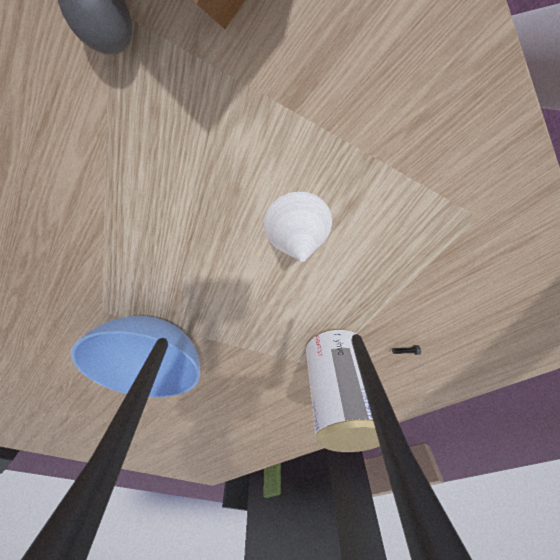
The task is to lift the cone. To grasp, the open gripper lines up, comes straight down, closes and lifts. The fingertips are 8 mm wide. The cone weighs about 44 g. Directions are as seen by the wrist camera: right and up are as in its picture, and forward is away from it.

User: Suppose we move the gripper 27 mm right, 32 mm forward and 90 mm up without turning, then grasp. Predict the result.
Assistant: The fingers miss it, and close on air.
